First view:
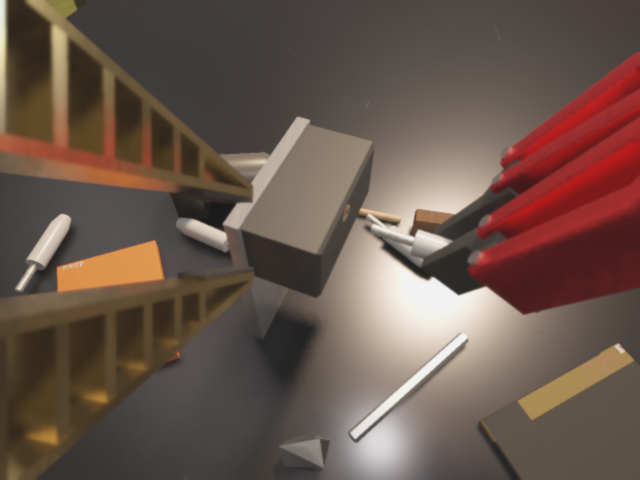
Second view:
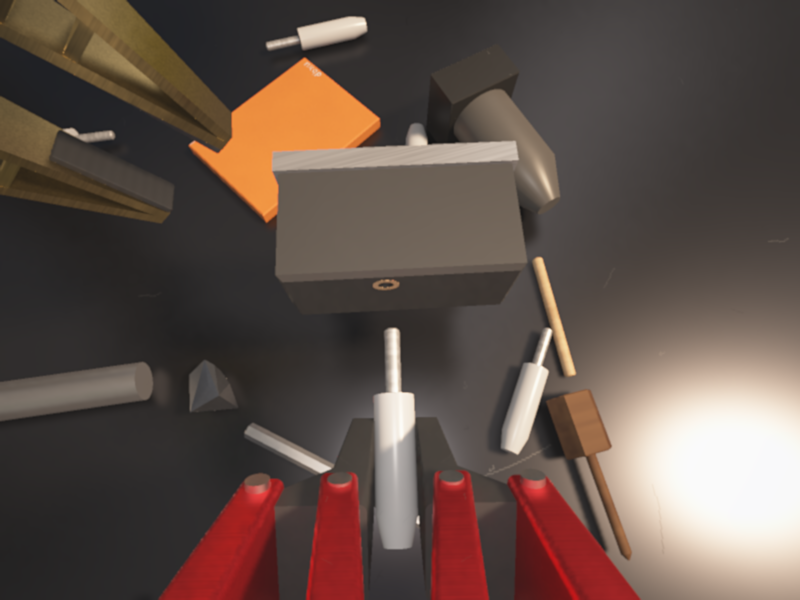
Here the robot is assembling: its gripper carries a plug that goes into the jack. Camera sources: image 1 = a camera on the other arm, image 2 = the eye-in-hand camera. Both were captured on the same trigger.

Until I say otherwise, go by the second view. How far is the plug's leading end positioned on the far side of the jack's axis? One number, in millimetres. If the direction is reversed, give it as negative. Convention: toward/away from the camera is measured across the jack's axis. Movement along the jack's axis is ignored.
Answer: 5.9
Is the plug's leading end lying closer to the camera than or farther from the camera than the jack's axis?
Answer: farther
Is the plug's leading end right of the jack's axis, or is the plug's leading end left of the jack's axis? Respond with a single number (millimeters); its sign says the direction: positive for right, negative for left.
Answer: 1.0
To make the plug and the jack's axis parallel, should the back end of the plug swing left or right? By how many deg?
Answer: 1° right
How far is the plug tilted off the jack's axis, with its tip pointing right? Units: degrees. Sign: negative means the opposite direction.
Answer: 1
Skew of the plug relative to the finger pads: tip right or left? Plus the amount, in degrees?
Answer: 1° left
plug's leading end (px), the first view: (371, 228)
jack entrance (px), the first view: (346, 212)
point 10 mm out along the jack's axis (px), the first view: (370, 220)
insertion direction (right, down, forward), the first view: [-0.93, -0.30, 0.22]
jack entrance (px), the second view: (385, 285)
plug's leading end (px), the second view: (391, 329)
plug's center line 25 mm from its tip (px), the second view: (394, 423)
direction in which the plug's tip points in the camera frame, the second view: [-0.03, -0.94, 0.33]
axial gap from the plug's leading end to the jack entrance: 10.7 mm
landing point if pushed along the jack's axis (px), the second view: (389, 292)
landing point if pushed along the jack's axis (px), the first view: (346, 220)
